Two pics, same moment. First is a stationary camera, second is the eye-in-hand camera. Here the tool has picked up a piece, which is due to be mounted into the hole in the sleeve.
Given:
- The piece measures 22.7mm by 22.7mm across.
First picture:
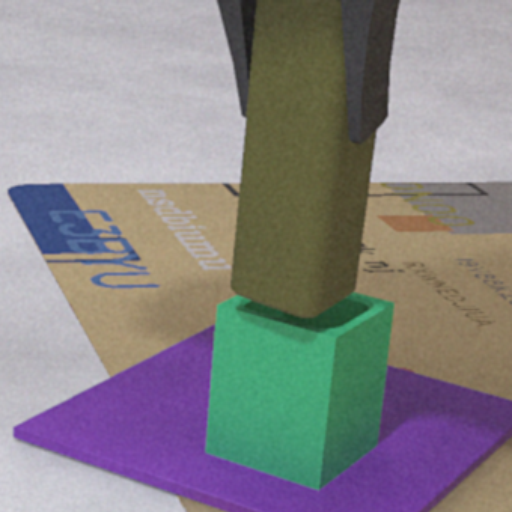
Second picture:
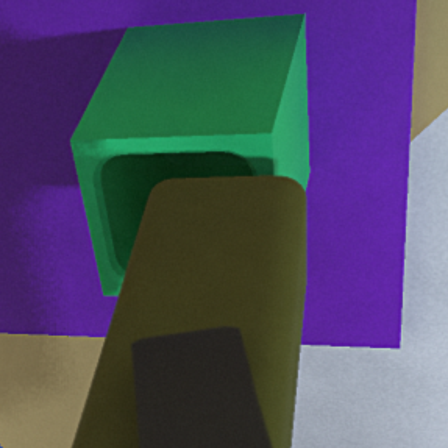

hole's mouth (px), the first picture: (307, 303)
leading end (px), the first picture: (292, 292)
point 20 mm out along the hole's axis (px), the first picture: (316, 220)
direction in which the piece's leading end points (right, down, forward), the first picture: [-0.09, 0.89, 0.45]
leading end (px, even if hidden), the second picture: (229, 240)
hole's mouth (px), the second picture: (179, 222)
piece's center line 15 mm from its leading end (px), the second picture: (217, 299)
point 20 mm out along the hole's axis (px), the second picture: (150, 303)
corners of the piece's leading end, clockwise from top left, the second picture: (156, 182), (298, 178), (298, 295), (167, 294)
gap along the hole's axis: 5.2 mm
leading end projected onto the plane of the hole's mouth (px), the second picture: (235, 219)
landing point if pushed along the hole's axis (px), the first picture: (290, 314)

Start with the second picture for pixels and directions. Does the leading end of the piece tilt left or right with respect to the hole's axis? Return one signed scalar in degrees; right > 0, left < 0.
-3

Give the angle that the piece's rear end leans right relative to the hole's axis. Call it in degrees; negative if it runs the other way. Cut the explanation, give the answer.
3

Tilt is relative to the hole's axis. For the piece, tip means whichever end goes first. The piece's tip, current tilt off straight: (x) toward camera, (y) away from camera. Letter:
y

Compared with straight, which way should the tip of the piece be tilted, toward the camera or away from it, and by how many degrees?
Toward the camera, 4°

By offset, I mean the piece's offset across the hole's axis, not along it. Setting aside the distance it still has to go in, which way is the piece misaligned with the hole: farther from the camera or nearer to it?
Nearer

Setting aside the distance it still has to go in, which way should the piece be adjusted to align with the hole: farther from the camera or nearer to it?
Farther
